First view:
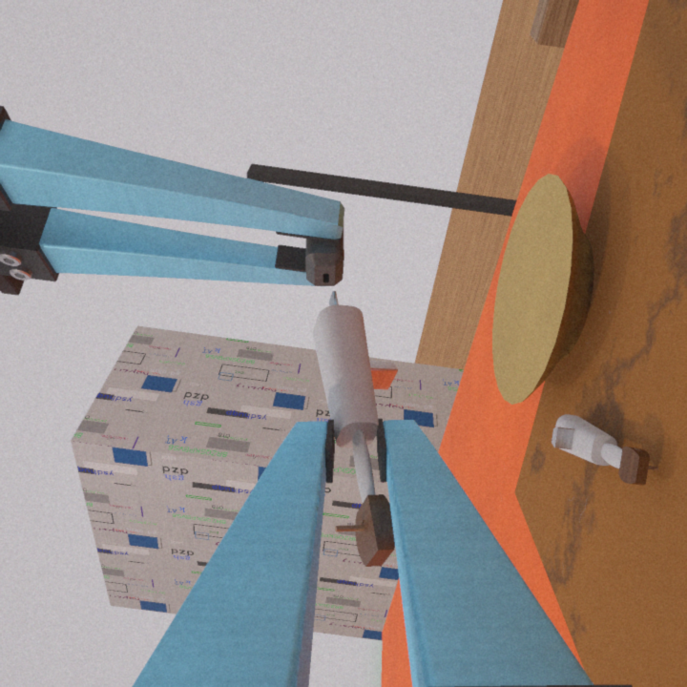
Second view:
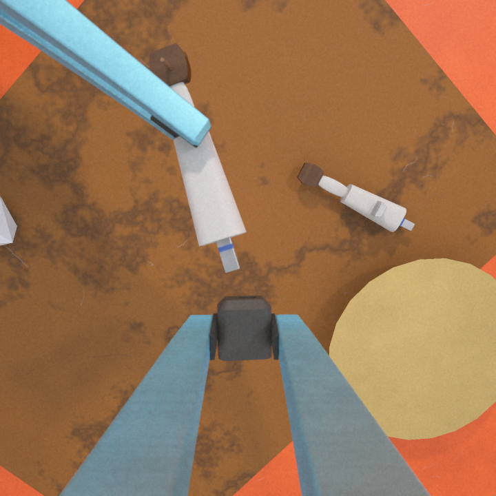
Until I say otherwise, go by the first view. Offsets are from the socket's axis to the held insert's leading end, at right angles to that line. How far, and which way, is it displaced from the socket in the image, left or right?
1.6 mm right
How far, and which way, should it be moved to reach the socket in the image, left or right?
1.6 mm left
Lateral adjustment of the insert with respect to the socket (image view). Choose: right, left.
Left
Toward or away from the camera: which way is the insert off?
Toward the camera
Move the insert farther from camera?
Yes
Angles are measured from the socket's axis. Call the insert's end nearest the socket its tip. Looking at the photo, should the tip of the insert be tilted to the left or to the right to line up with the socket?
To the right.
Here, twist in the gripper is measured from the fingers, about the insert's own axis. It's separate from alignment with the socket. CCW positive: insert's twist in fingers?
-16°
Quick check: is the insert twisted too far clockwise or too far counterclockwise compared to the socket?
clockwise
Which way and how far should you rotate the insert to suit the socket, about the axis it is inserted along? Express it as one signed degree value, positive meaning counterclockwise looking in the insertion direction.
+14°
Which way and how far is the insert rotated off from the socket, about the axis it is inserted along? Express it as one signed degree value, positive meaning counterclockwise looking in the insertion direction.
-14°
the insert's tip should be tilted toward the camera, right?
yes
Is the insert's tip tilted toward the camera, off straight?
No.
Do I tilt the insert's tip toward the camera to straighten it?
Yes.
